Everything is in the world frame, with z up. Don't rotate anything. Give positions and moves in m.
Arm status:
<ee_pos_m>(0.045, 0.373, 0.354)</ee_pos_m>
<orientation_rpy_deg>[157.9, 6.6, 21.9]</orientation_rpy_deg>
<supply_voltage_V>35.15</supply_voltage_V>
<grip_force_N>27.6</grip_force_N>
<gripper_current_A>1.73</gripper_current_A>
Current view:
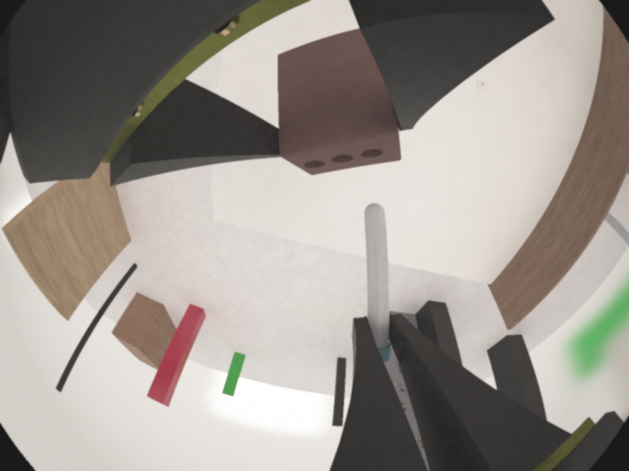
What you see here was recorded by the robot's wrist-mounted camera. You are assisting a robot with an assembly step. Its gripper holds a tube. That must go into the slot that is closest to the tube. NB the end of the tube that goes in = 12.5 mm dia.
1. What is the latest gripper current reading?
1.73 A
